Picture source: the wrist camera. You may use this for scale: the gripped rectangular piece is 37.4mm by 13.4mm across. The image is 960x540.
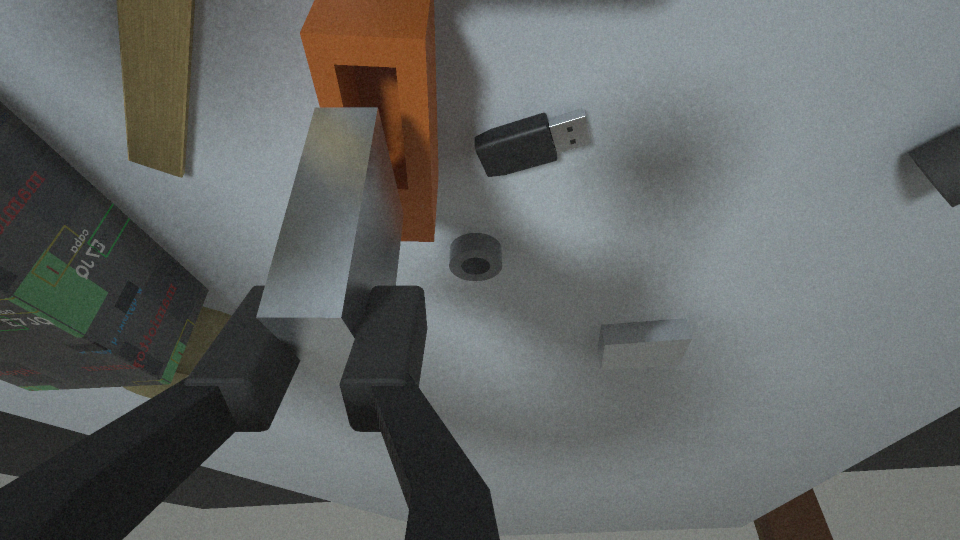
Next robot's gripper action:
Tilt the gripped rectangular piece's tail end 5° towards the camera, pivoting on its leading end. Twist it 3° clockwise, as seen from its tail end. Shift the gripped rectangular piece 0.1 cm right and 0.3 cm towards the camera. Then push it straight in.
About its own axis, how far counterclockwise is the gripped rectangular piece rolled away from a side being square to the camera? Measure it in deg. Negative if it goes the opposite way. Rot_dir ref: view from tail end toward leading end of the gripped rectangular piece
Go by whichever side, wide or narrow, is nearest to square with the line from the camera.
19
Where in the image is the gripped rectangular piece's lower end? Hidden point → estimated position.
(365, 168)
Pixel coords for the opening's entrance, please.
(376, 135)
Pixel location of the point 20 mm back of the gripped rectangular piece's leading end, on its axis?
(354, 234)
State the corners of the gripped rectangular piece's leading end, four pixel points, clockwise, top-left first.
(314, 107), (377, 107), (403, 214), (356, 214)
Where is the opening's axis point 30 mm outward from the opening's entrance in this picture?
(358, 223)
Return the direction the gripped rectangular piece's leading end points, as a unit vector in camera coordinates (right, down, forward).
[0.00, -0.86, 0.51]
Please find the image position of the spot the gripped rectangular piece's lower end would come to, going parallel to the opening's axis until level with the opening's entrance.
(370, 143)
